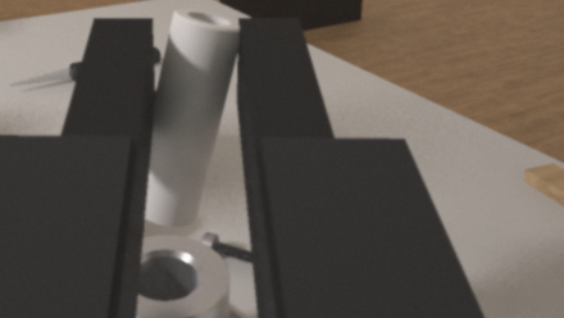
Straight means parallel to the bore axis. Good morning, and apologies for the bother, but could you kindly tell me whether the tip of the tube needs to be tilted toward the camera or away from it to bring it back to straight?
Away

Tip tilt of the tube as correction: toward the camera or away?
As correction, the tip should be tilted 5° away from the camera.

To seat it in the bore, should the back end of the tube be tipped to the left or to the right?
left

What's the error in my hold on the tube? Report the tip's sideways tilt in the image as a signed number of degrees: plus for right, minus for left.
-13°

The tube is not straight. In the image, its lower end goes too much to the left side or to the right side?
left
